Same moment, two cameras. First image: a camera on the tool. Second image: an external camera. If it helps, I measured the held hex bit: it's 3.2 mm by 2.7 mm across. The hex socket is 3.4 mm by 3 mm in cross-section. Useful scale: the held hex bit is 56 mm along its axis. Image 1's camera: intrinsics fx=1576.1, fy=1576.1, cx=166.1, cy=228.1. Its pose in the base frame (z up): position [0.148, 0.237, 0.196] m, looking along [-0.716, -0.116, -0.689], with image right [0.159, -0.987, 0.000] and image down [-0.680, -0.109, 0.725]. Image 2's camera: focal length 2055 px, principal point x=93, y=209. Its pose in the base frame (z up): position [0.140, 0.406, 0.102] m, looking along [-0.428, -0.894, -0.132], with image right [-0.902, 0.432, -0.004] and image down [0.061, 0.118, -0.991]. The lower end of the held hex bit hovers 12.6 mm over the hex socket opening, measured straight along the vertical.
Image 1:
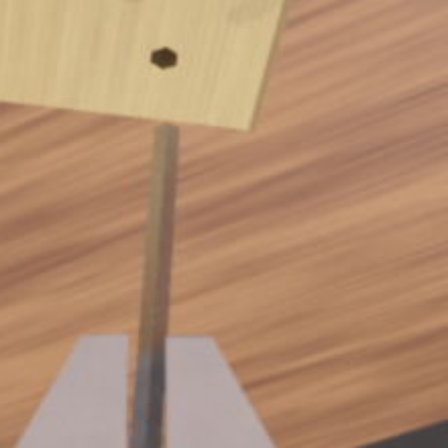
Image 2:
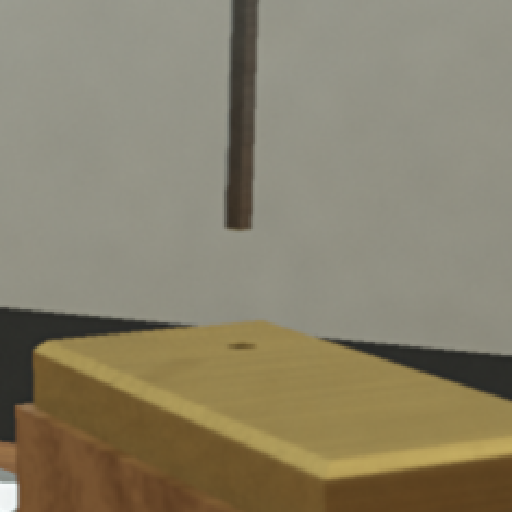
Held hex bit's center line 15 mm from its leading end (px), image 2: x=241, y=87
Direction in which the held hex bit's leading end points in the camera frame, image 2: [-0.02, 0.98, 0.17]
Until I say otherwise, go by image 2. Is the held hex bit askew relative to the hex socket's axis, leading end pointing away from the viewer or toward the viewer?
Away
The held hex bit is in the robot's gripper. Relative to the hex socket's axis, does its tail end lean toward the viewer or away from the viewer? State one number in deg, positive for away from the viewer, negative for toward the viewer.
-2.3
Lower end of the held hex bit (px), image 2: x=237, y=228
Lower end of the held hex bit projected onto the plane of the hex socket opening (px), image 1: x=167, y=56
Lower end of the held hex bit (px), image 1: x=167, y=131
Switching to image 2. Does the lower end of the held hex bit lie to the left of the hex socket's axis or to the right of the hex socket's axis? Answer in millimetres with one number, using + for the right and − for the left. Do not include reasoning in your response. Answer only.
-0.5
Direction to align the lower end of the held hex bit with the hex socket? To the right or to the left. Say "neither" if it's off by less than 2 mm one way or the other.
neither
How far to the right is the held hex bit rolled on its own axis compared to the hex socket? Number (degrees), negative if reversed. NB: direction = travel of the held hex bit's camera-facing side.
8.3
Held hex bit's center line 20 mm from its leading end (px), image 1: x=157, y=268
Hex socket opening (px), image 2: x=241, y=345
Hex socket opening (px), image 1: x=164, y=58
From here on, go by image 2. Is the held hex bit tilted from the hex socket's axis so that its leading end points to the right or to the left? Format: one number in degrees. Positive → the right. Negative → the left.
-1.4
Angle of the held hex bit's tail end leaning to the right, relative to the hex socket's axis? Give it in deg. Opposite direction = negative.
1.4
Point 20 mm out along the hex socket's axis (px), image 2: x=242, y=158
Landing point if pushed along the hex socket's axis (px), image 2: x=237, y=345
